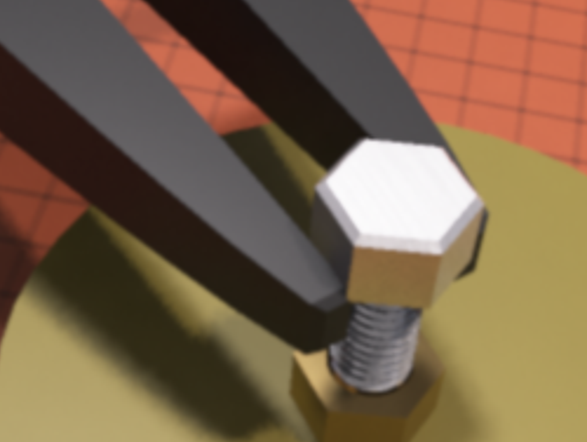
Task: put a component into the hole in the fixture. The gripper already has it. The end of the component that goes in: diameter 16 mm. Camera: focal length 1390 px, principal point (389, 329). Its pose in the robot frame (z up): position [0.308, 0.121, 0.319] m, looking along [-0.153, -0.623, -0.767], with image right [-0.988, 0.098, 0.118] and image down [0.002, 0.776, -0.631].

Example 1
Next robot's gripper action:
It's lined up and straight, so slide it straight in.
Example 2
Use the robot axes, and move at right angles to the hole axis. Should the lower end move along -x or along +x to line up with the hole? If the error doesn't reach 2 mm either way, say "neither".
neither
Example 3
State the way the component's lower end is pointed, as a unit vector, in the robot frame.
[0.00, 0.00, -1.00]
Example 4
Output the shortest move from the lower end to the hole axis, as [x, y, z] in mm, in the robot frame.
[0.2, -0.3, 0.0]
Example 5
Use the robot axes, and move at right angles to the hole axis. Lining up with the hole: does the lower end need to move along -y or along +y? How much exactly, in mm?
0 mm
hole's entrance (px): (369, 360)
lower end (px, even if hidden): (371, 361)
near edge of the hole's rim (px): (363, 395)
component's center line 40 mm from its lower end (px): (396, 218)
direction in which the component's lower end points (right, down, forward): [-0.12, 0.63, 0.77]
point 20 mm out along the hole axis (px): (381, 293)
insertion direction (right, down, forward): [-0.12, 0.63, 0.77]
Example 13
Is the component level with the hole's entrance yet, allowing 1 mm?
yes
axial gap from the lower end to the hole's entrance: 0 mm
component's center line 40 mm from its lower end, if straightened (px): (396, 218)
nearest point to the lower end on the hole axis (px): (370, 360)
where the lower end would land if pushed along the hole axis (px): (370, 361)
